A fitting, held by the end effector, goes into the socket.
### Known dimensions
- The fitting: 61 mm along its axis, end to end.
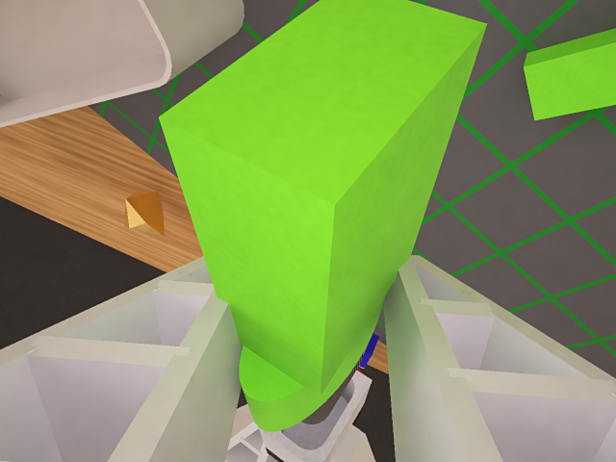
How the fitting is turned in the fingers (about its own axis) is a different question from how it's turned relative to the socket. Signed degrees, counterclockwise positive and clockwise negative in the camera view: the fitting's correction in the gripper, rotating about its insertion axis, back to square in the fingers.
30°

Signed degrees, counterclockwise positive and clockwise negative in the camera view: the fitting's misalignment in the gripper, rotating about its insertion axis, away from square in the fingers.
-30°

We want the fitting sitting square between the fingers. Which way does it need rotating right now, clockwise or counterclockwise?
It needs rotating counterclockwise, by 30°.
